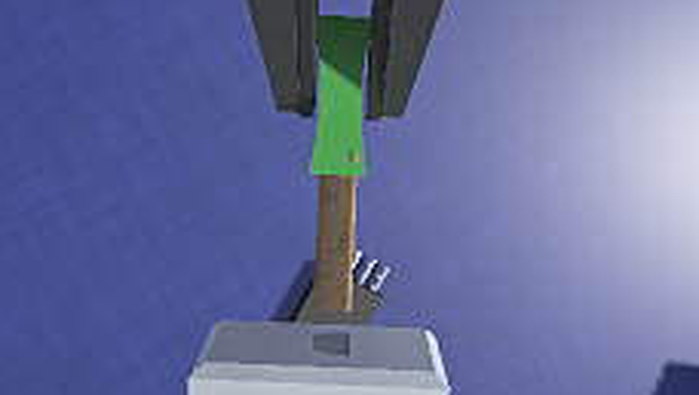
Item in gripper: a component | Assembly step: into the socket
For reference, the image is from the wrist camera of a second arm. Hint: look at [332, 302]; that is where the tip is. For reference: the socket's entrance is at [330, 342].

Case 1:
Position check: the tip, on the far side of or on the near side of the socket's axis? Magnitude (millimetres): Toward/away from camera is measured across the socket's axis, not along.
Near side, 0.1 mm
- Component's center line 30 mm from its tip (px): [341, 86]
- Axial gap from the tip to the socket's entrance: 5.9 mm
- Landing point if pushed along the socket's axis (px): [330, 342]
